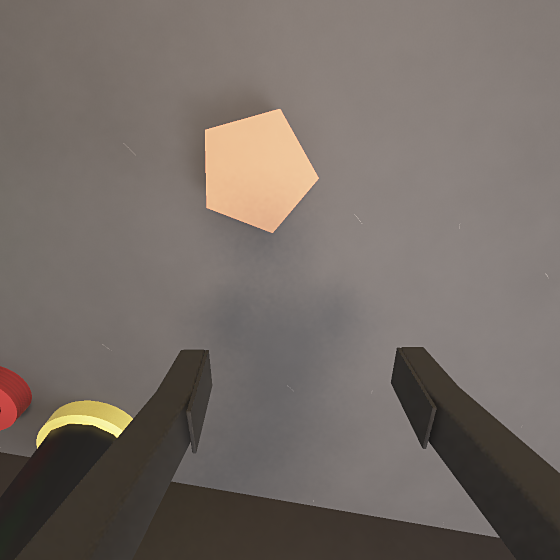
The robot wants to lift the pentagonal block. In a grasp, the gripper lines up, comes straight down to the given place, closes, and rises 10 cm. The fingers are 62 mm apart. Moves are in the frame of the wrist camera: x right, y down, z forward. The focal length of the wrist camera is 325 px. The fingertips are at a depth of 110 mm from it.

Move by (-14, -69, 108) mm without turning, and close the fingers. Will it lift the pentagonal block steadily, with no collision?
No
